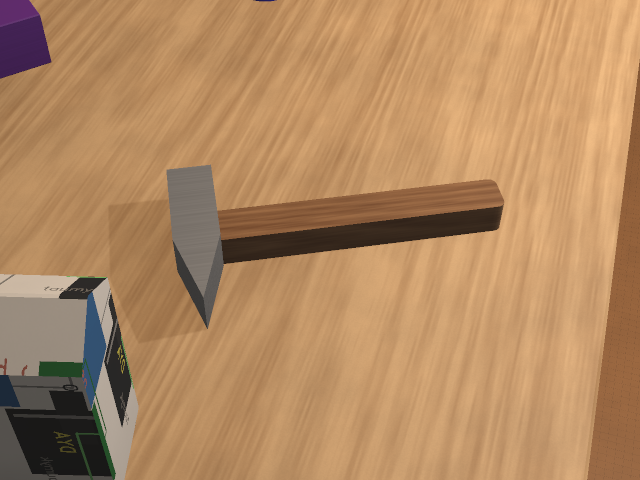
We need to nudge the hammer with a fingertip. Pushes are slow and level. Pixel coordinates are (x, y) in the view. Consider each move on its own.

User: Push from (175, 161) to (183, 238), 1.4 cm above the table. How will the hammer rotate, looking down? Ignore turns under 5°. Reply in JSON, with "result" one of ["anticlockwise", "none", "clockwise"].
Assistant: {"result": "anticlockwise"}

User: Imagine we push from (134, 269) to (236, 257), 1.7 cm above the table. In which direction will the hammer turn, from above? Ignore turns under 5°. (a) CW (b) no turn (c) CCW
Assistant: c

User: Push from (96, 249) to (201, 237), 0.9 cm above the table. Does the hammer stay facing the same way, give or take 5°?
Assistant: Yes.

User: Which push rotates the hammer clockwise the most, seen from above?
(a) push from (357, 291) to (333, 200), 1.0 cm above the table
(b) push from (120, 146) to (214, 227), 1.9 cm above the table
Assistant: (b)
